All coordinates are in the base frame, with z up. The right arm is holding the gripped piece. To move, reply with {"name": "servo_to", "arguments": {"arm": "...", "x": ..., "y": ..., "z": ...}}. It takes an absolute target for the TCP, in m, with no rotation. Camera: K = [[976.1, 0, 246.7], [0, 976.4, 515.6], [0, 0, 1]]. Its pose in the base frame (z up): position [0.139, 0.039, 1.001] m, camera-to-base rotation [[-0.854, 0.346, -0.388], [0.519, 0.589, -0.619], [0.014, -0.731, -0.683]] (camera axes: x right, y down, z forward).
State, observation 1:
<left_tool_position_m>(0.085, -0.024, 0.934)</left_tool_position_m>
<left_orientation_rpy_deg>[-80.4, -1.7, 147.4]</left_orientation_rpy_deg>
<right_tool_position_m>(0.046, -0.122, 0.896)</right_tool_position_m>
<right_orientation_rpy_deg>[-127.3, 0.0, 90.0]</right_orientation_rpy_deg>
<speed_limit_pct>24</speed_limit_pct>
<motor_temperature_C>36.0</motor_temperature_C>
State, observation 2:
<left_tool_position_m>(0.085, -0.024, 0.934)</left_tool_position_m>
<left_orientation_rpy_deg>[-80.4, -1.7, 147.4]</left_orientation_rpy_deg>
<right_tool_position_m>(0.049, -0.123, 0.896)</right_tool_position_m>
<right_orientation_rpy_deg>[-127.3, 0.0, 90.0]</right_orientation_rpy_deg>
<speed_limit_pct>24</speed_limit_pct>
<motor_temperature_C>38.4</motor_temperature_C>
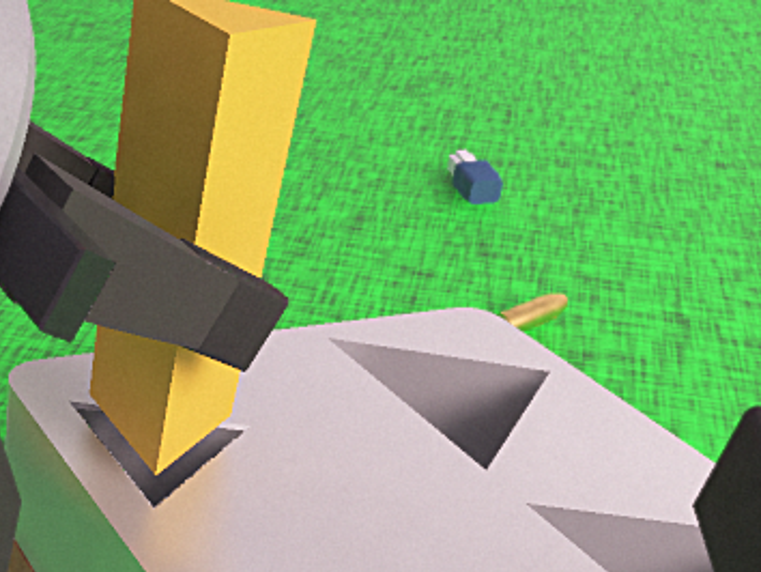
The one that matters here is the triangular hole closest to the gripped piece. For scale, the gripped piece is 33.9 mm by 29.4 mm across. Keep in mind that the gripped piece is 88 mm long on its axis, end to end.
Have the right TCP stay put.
{"name": "servo_to", "arguments": {"arm": "right", "x": 0.049, "y": -0.123, "z": 0.896}}
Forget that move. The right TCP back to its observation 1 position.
{"name": "servo_to", "arguments": {"arm": "right", "x": 0.046, "y": -0.122, "z": 0.896}}
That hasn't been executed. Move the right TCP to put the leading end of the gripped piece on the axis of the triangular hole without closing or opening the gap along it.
{"name": "servo_to", "arguments": {"arm": "right", "x": 0.049, "y": -0.122, "z": 0.896}}
